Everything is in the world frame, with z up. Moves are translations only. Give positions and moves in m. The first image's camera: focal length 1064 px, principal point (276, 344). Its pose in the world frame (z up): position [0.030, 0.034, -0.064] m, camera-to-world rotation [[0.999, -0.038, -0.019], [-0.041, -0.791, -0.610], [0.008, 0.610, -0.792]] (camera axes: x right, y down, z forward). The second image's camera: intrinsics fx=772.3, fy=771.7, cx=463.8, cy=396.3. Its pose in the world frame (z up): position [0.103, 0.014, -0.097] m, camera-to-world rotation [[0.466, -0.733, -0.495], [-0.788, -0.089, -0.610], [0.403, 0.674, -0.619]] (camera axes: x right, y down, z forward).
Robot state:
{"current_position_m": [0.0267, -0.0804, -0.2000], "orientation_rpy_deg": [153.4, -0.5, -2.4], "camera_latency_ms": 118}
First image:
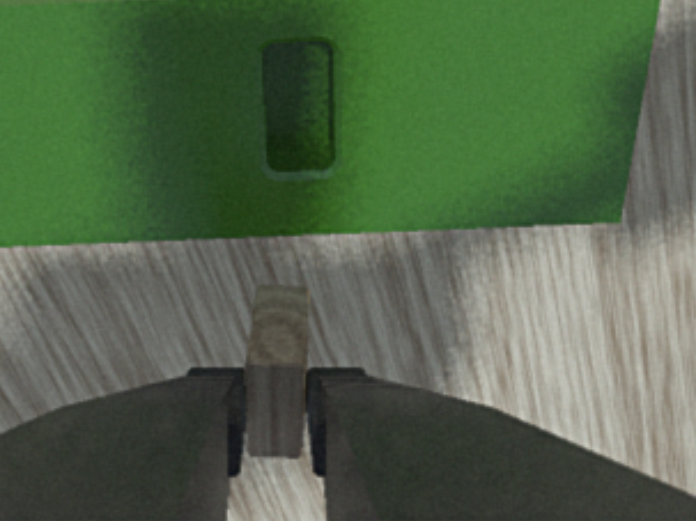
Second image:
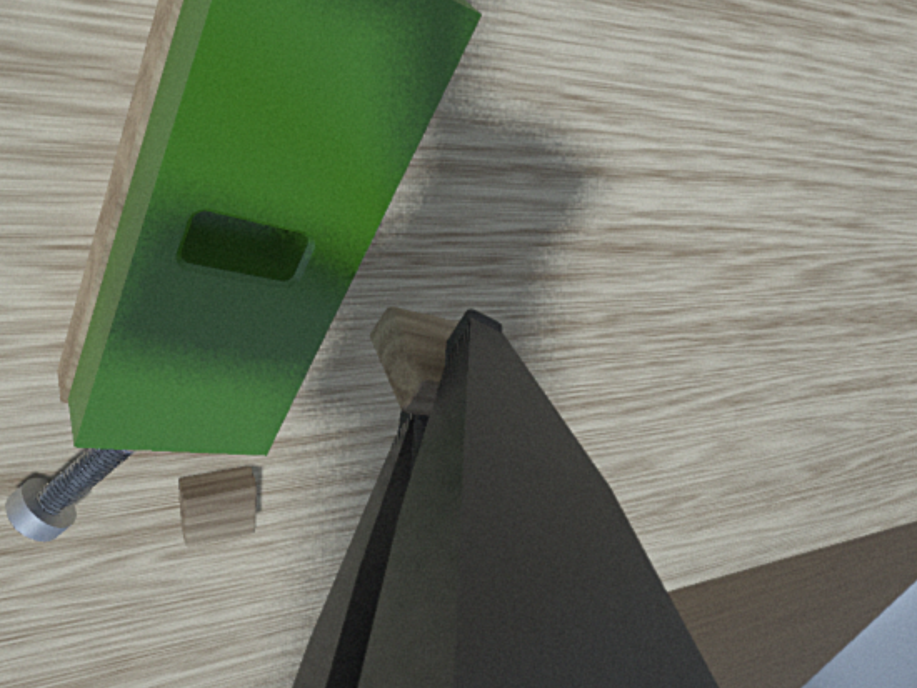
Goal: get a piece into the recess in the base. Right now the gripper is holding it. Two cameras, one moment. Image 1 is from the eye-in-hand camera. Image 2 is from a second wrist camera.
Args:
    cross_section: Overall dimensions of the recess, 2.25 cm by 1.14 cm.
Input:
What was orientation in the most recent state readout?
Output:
[153.4, -0.5, -2.4]
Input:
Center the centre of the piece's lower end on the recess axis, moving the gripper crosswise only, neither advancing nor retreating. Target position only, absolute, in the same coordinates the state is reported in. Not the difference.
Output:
[0.0309, -0.0441, -0.2000]
